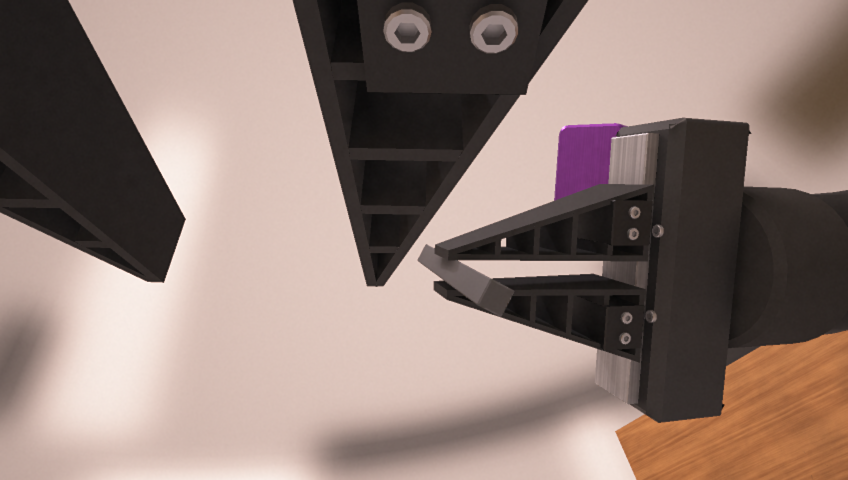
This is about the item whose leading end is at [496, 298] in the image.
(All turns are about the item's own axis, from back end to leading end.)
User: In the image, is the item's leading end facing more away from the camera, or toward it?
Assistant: toward
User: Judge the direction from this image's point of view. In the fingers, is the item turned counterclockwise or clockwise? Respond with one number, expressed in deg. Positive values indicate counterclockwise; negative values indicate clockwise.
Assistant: -27
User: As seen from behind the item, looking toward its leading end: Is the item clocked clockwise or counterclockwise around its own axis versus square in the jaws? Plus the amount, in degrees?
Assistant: counterclockwise, 27°
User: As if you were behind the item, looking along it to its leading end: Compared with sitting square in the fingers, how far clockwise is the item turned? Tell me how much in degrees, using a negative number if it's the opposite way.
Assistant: -27
